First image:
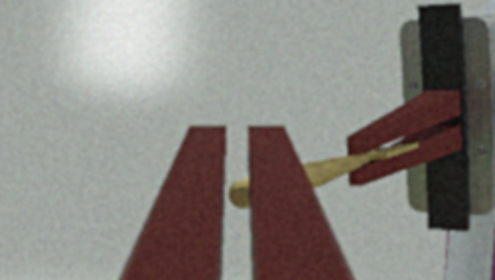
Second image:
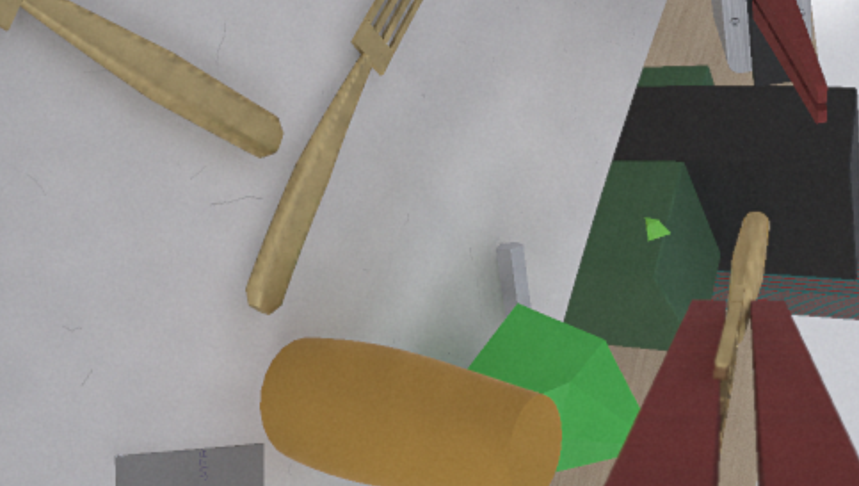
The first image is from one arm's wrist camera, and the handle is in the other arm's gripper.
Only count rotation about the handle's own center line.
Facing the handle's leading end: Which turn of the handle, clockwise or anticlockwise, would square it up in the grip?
clockwise
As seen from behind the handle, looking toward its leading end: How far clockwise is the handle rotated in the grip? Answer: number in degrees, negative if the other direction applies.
6
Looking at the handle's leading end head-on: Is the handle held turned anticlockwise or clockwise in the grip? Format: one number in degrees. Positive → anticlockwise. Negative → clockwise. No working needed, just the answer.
6
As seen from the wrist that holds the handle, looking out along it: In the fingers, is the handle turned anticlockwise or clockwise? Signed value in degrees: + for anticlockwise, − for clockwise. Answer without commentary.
-6
